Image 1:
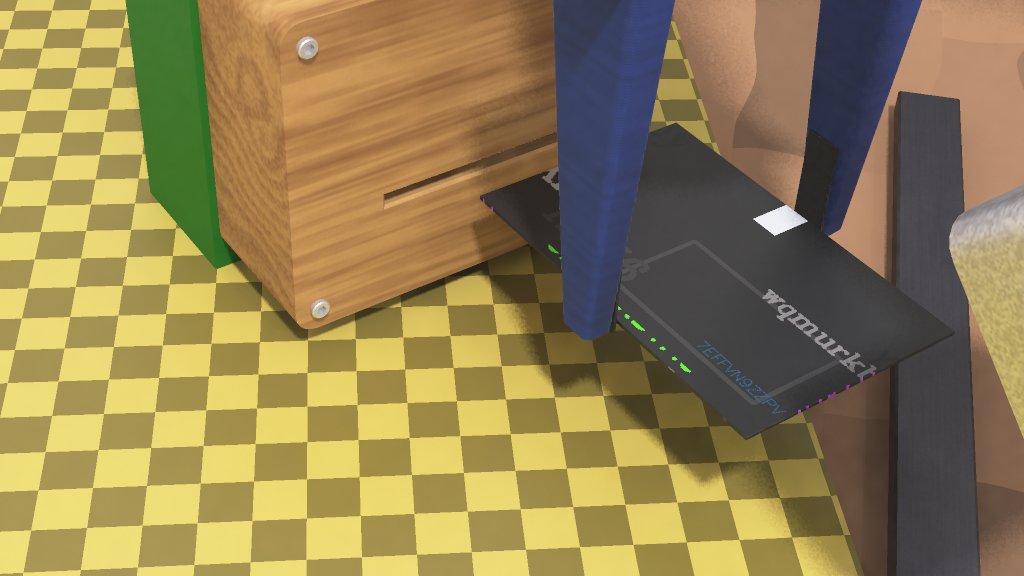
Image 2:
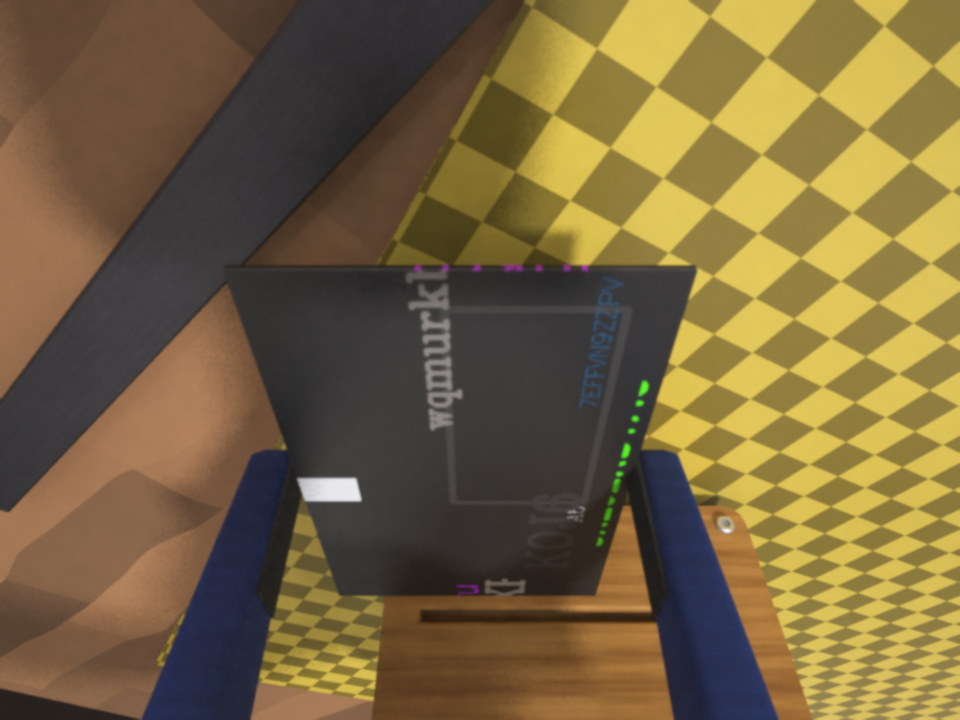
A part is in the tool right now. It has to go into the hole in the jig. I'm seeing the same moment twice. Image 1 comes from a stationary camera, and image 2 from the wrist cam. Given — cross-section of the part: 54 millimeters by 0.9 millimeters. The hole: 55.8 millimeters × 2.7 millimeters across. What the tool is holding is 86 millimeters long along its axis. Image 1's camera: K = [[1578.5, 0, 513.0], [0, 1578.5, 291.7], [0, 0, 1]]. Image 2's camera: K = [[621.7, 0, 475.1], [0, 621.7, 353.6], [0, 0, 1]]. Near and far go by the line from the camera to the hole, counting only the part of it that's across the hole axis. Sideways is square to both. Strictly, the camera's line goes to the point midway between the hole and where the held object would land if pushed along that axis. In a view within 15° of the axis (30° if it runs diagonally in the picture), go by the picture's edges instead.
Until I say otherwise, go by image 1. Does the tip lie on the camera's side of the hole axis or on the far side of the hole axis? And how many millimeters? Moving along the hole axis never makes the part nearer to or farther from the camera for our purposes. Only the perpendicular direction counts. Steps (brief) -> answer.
Image 1: tip at (580, 159), hole at (495, 161)
Image 2: tip at (467, 594), hole at (546, 614)
Let g be the gap along the axis, d the offset away from image 1's camera, and s the offset downward in image 1
s ≈ -12.4 mm
In image 1 it looks 13.9 mm out along the axis: 0.75 g + 0.67 d + 0.02 s = 13.9
In image 2 it looks -17.0 mm across the axis (right is positive): -0.84 d + 0.55 s = -17.0
Solving: g = 8.0 mm, d = 12.1 mm
Answer: far side, 12.1 mm
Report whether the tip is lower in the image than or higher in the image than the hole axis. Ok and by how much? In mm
higher, 12.4 mm
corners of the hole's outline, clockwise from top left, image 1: (386, 195), (598, 119), (597, 129), (386, 206)
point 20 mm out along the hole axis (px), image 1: (549, 207)
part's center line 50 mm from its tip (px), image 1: (729, 280)
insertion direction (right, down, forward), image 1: [-0.57, -0.54, 0.62]
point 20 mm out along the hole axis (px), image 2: (555, 572)
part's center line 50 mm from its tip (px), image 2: (464, 454)
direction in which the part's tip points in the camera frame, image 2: [0.00, 0.71, 0.71]
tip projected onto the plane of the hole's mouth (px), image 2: (467, 609)
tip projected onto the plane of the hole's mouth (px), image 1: (559, 141)
